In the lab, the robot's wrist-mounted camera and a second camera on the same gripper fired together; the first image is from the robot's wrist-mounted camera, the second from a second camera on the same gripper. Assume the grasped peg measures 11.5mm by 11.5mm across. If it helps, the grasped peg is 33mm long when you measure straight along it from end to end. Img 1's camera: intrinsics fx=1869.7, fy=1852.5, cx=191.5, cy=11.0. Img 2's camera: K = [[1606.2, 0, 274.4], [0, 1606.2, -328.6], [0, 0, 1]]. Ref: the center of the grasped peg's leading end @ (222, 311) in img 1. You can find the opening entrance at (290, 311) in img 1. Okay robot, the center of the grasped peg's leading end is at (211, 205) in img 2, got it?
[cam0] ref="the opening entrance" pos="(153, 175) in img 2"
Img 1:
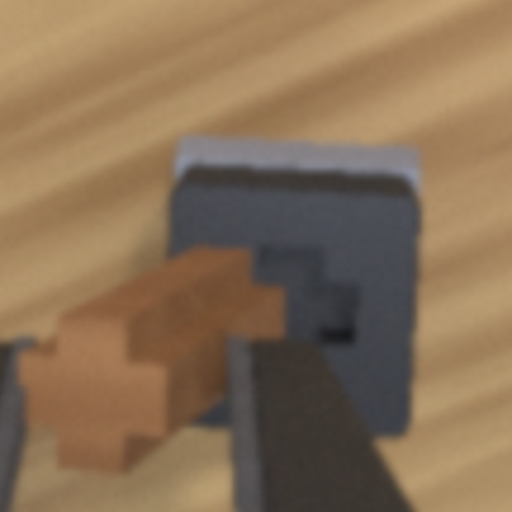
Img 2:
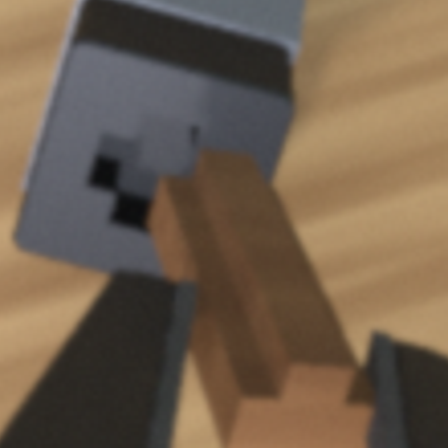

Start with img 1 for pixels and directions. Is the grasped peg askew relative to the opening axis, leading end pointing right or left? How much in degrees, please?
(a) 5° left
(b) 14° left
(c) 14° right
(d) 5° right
c
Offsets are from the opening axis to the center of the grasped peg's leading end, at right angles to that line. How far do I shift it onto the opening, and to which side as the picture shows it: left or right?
6 mm to the right
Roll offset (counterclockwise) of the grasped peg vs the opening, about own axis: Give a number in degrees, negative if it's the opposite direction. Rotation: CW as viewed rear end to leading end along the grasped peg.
+2
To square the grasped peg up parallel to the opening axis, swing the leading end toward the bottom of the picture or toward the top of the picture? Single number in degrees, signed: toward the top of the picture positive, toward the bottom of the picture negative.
+1
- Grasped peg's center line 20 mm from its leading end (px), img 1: (148, 358)
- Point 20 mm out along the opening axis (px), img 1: (286, 363)
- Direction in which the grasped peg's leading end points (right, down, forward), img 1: [0.31, -0.04, 0.95]
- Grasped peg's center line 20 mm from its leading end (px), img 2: (262, 331)
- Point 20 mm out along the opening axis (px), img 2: (140, 283)
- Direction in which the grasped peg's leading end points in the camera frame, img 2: [-0.25, -0.22, 0.94]
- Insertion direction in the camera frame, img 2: [-0.02, -0.15, 0.99]
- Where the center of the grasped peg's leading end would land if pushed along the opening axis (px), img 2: (212, 193)
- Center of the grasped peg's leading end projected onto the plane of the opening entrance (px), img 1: (223, 305)
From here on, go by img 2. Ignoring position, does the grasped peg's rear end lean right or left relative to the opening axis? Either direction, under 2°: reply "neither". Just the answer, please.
Right
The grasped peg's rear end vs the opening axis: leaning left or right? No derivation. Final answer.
Right
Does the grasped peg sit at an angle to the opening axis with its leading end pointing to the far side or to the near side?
Near side
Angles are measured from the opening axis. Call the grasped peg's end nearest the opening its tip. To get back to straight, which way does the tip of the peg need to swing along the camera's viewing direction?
Away from the camera
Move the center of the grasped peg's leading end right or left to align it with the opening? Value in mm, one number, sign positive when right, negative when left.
-6
